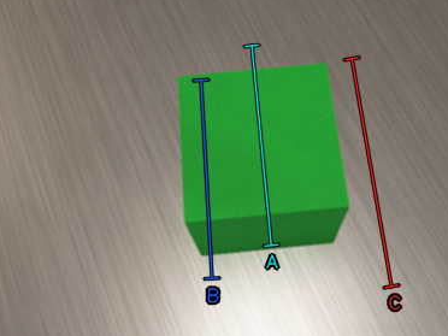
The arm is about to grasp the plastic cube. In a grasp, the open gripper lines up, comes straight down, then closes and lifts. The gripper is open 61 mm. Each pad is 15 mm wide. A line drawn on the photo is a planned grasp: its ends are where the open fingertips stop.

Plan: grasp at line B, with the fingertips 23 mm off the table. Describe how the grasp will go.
It's held firmly, and lifts cleanly.
